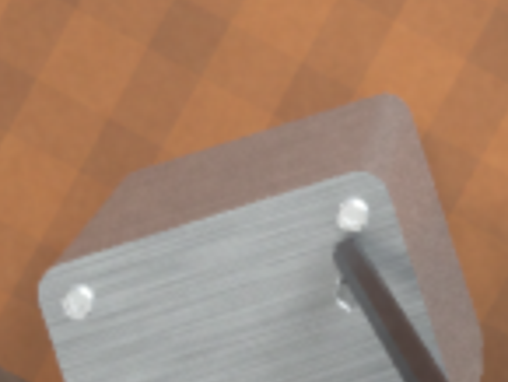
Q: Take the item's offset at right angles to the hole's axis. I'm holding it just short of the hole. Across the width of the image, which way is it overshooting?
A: To the left.
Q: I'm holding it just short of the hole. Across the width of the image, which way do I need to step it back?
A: To the right.
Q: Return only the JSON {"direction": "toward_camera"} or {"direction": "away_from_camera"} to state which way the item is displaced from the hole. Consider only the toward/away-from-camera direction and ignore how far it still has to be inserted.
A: {"direction": "toward_camera"}
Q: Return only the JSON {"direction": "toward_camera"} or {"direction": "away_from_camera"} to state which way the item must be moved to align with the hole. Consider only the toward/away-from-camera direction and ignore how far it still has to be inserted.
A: {"direction": "away_from_camera"}
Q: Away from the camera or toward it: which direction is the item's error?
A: Toward the camera.
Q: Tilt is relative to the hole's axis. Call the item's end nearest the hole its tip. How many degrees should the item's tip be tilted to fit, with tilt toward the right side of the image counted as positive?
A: 24.3°
